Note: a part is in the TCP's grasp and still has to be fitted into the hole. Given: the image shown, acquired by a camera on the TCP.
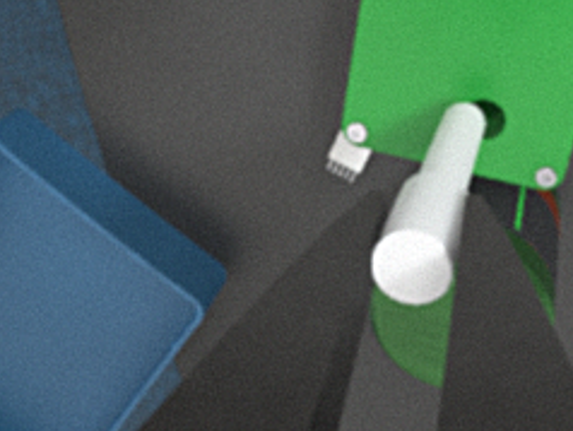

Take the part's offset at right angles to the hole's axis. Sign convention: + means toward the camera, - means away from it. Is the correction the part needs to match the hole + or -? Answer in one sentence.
The correction is -.

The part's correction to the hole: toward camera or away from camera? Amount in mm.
Away from camera, 3.5 mm.

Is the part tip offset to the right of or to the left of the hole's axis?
left

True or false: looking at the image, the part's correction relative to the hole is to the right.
True
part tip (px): (463, 122)
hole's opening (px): (483, 120)
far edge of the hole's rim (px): (477, 139)
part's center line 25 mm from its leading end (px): (452, 155)
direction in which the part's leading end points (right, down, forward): [0.09, -0.45, 0.89]
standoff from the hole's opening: 14.2 mm
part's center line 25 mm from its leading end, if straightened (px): (451, 158)
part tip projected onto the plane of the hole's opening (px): (469, 105)
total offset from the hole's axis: 6.4 mm
